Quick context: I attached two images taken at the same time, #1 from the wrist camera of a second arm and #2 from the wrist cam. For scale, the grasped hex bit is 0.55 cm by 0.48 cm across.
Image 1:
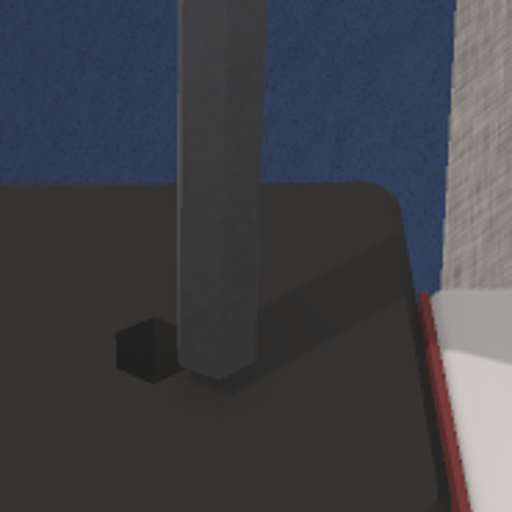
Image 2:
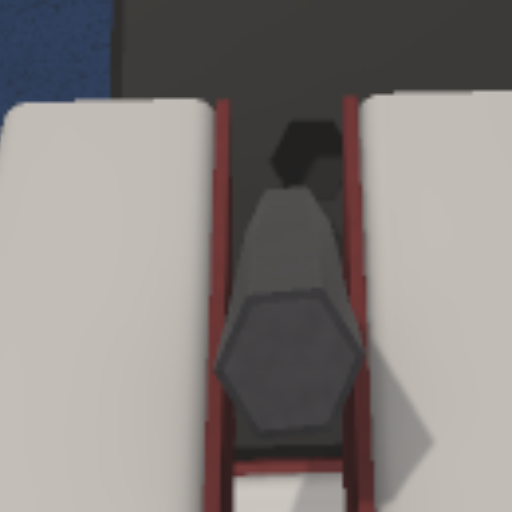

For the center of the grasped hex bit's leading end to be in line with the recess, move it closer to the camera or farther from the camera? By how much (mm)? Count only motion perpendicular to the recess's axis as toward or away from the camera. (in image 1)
Farther, 2 mm

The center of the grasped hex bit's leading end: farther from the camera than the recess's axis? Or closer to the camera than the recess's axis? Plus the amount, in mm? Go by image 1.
Closer, 2 mm
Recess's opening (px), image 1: (153, 349)
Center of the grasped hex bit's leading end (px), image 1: (215, 350)
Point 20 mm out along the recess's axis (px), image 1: (153, 100)
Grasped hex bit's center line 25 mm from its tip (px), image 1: (221, 26)
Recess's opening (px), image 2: (312, 160)
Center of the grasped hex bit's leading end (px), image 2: (288, 227)
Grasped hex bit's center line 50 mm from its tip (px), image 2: (289, 295)
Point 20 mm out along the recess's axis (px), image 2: (315, 173)
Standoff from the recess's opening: 2 mm
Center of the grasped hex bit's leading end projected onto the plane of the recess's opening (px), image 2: (288, 226)
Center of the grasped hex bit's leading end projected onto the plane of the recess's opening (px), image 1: (215, 368)
